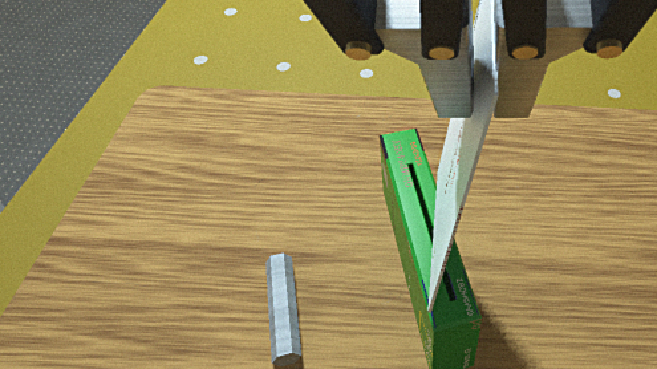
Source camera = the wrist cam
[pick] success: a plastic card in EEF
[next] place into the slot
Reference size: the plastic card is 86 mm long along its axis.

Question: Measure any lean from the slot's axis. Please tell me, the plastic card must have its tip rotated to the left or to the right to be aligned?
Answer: To the right.

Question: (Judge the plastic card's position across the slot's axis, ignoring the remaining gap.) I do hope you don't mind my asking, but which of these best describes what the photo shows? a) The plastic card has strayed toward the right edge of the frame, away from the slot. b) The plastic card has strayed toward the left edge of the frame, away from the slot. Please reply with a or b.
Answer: a

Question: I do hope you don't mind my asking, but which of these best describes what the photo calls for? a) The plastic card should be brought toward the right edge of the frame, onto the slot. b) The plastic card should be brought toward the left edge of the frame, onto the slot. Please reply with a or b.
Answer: b

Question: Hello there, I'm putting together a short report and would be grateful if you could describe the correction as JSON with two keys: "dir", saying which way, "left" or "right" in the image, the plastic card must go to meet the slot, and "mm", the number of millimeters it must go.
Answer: {"dir": "left", "mm": 1.7}

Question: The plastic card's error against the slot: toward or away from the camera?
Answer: Toward

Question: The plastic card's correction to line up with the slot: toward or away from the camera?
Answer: Away

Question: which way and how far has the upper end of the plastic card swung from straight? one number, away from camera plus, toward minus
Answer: +2°

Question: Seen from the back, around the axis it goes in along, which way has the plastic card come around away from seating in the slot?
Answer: Clockwise

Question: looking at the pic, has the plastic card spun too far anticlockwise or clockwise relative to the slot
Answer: clockwise

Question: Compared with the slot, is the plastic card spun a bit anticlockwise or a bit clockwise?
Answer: clockwise
